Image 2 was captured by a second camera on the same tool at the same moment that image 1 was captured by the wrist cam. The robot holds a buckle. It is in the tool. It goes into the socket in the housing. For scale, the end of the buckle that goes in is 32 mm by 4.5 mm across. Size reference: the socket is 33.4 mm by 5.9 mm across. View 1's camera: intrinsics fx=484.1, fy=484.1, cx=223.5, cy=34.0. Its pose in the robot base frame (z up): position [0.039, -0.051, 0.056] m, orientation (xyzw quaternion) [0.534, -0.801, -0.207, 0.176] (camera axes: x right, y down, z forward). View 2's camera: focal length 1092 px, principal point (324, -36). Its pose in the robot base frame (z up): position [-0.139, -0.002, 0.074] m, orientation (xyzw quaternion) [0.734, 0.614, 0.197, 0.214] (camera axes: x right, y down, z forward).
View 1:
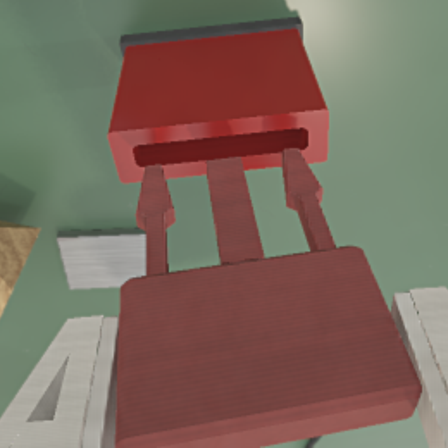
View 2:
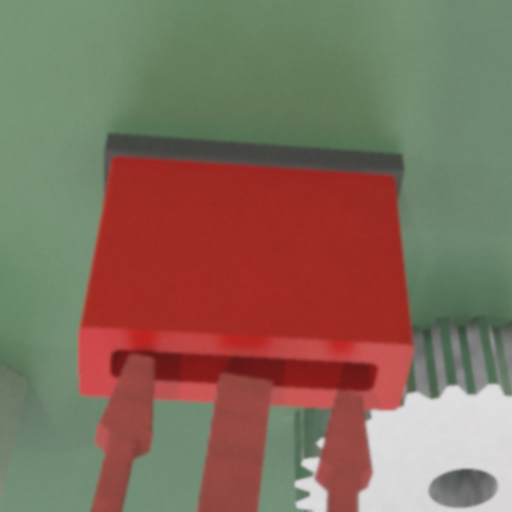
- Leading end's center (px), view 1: (223, 165)
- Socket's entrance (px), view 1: (221, 147)
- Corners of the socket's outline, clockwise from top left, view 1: (131, 145), (308, 126), (308, 149), (136, 168)
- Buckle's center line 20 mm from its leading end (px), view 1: (242, 263)
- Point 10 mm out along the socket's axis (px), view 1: (224, 189)
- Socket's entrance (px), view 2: (244, 370)
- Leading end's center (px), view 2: (244, 385)
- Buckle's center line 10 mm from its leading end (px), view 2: (233, 460)
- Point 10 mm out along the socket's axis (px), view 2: (241, 444)
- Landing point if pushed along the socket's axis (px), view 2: (245, 363)
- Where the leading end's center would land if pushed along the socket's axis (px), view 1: (222, 153)

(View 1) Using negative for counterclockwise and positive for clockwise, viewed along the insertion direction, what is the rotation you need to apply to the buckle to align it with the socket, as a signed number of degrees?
-3.9°

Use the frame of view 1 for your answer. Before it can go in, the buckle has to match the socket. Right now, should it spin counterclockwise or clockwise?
counterclockwise

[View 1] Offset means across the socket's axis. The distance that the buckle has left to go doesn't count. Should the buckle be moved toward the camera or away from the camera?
toward the camera

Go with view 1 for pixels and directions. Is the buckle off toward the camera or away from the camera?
away from the camera

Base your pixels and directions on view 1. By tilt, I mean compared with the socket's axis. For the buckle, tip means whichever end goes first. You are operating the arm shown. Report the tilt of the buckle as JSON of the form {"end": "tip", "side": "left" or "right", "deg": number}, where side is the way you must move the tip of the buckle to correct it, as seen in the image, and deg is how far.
{"end": "tip", "side": "right", "deg": 4.9}

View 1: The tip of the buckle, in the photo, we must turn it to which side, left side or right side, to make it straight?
right

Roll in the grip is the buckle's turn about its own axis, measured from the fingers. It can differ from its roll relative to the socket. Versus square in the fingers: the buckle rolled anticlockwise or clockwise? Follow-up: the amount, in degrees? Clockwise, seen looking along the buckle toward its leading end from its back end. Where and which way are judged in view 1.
Clockwise, 4.0°
